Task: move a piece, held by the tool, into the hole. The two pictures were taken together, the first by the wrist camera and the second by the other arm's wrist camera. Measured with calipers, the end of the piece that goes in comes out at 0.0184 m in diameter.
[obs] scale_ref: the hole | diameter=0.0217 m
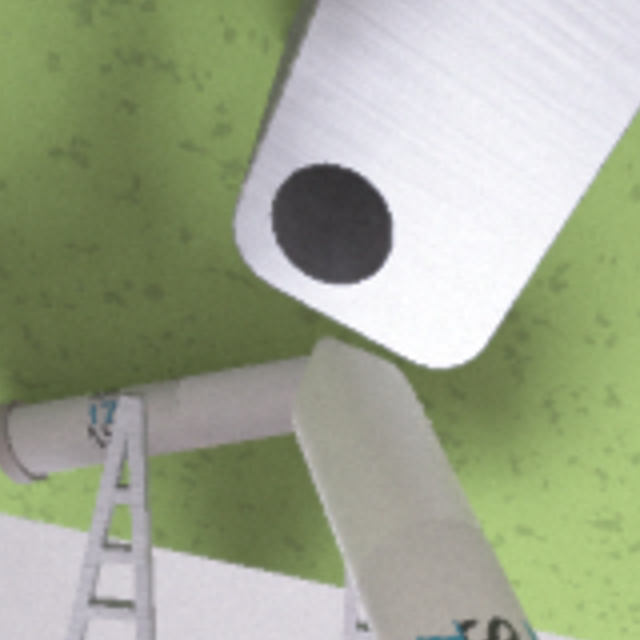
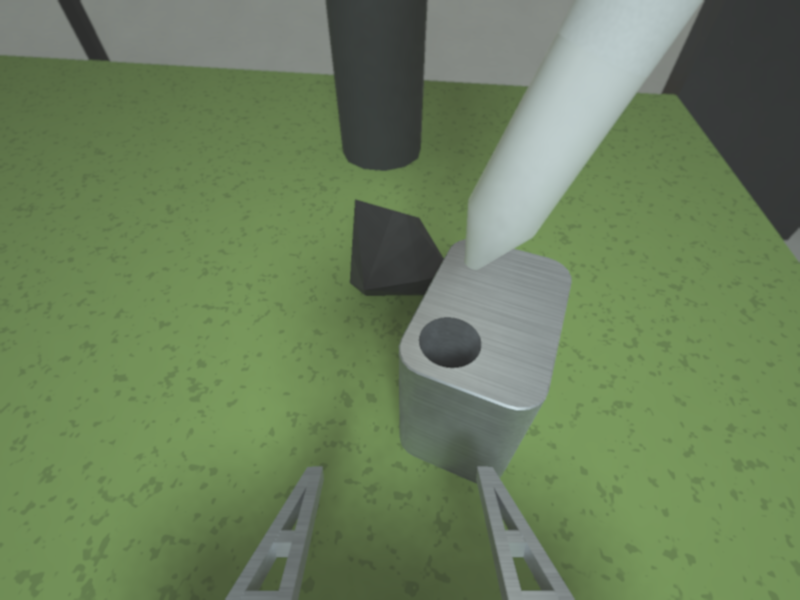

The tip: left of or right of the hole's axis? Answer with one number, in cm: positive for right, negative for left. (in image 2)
0.27
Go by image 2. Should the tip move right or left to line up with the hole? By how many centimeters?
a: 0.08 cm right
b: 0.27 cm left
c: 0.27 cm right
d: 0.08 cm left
b
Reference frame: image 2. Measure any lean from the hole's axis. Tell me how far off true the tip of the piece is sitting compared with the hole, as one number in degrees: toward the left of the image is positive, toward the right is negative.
18°
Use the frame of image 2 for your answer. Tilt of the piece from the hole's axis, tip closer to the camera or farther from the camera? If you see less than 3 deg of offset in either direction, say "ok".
closer
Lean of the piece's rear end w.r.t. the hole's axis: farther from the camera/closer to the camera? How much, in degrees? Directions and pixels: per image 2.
7 deg farther
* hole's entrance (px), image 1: [333, 227]
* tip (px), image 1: [327, 351]
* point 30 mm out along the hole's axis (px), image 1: [315, 321]
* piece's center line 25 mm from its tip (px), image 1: [368, 445]
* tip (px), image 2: [472, 264]
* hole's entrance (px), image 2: [450, 341]
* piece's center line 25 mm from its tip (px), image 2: [520, 186]
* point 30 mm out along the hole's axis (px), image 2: [459, 280]
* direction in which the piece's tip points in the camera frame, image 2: [-0.33, 0.66, 0.67]
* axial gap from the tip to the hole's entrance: 3.69 cm
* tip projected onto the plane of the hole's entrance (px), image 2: [457, 342]
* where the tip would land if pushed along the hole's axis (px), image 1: [348, 232]
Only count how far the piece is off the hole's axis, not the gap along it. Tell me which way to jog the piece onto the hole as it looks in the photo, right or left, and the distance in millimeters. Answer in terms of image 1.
Left, 2.7 millimeters
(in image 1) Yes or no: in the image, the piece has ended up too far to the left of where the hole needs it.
No
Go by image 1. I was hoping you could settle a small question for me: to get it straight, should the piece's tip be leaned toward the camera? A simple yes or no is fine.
Yes
